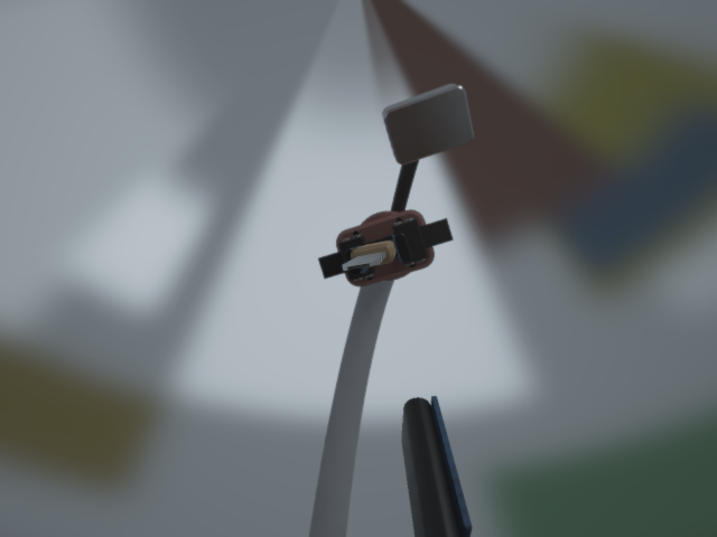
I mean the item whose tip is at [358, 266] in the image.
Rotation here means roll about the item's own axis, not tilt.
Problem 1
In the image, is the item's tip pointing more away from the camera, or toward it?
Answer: toward

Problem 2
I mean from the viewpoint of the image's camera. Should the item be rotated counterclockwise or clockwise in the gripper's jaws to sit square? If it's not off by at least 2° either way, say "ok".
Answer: counterclockwise
